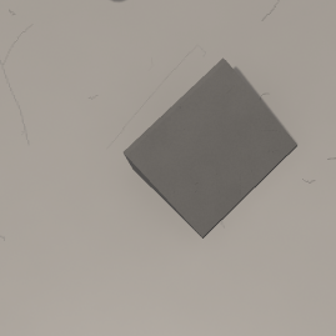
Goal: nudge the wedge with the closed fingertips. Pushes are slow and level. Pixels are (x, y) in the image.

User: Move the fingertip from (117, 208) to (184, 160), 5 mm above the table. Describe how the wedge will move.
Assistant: It slides along with almost no turn.
